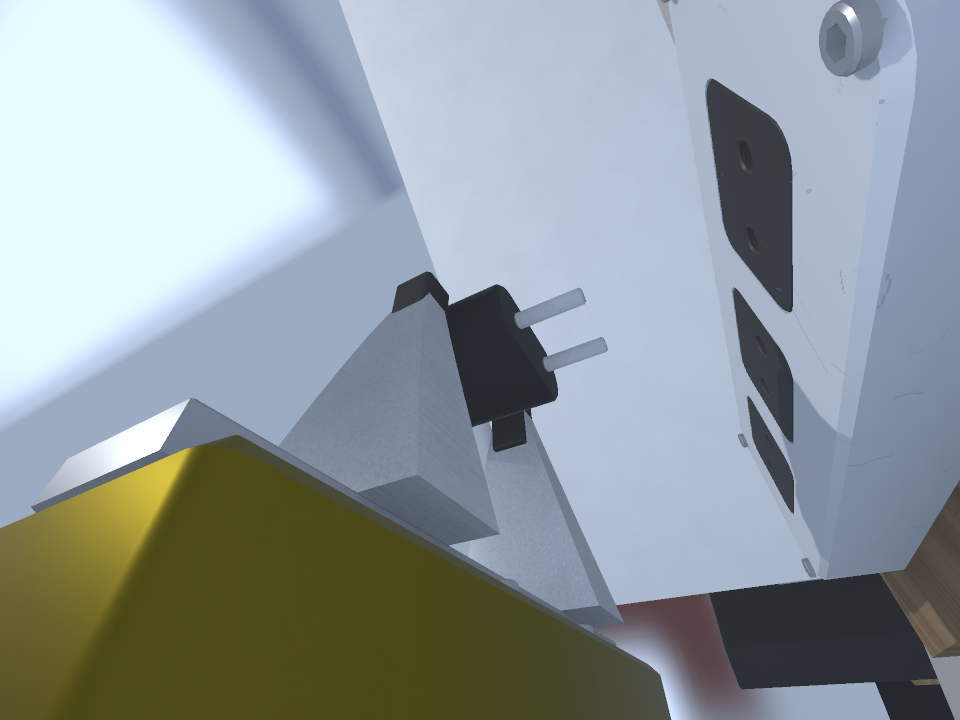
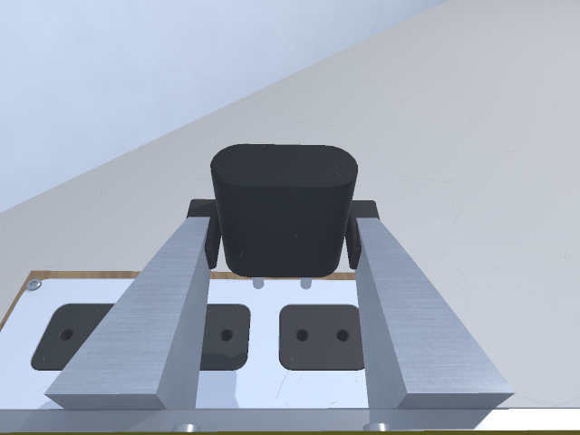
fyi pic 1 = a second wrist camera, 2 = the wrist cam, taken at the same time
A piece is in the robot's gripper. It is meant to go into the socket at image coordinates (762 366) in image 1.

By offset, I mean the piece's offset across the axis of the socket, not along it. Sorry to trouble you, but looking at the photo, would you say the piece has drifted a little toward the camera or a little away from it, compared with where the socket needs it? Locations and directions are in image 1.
toward
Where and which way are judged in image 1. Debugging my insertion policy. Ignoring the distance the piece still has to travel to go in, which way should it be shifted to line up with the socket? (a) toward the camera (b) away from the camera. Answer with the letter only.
b
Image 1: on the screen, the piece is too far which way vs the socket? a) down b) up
b
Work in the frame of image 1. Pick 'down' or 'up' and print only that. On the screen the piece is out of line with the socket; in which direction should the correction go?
down
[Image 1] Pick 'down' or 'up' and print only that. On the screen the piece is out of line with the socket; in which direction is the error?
up
